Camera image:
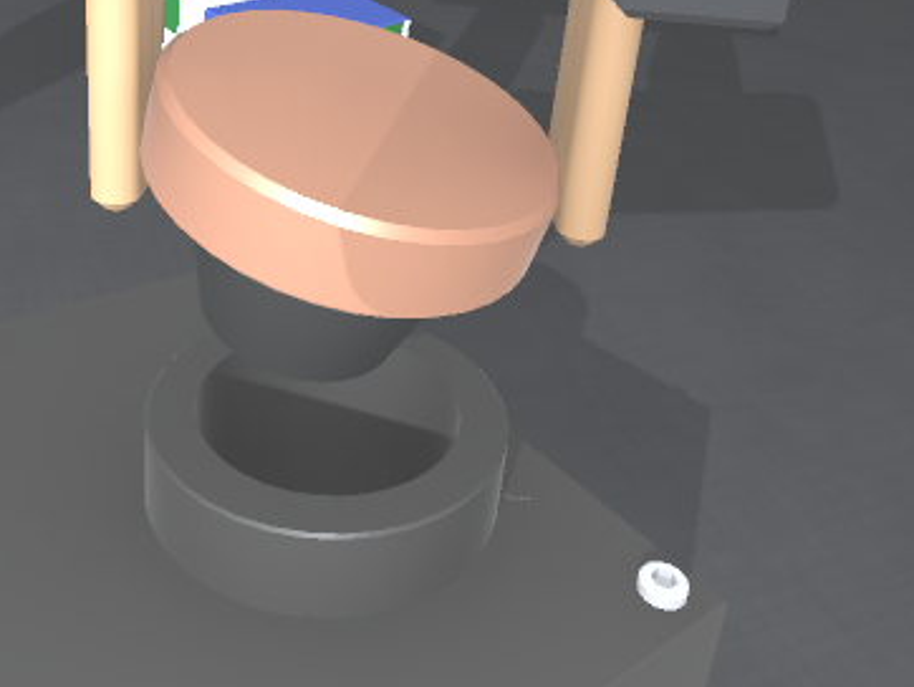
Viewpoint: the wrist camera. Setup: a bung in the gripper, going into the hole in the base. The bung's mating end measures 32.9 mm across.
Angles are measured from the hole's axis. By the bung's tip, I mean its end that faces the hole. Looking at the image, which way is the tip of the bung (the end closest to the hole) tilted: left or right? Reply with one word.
left

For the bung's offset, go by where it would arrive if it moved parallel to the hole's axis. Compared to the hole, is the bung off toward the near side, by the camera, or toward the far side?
Toward the far side, 1.2 mm.

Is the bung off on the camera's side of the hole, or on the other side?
the other side

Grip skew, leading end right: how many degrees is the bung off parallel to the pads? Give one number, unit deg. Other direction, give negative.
-13

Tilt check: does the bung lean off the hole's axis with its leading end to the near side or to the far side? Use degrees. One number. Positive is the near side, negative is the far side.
-9

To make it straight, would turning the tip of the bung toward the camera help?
Yes

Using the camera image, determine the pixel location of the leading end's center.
(299, 306)

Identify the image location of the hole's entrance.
(329, 403)

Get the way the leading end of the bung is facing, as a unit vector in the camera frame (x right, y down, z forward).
[-0.30, 0.83, 0.47]

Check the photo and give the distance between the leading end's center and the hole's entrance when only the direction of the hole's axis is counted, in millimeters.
13.1

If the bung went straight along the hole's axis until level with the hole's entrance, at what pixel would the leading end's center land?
(294, 395)

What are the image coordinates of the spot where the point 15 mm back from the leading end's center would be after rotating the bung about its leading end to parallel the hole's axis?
(306, 196)
